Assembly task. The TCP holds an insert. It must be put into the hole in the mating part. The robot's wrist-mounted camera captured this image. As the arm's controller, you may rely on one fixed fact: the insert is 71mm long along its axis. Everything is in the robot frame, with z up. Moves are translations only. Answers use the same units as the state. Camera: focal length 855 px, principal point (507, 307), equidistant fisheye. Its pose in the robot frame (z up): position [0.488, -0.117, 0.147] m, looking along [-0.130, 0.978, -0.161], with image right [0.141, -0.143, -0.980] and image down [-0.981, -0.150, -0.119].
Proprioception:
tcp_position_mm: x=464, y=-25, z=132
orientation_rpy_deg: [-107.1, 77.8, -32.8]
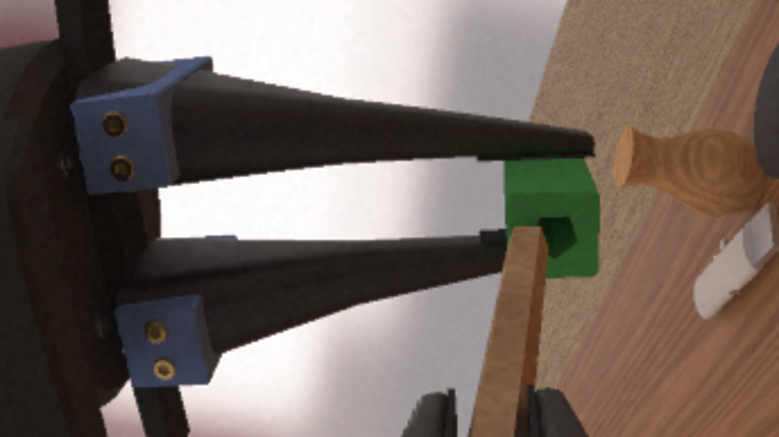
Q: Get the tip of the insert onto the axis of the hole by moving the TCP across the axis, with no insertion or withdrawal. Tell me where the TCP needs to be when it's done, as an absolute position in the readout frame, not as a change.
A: x=465, y=-26, z=127
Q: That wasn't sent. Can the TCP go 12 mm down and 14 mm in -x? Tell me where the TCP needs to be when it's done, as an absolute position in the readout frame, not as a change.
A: x=450, y=-25, z=120
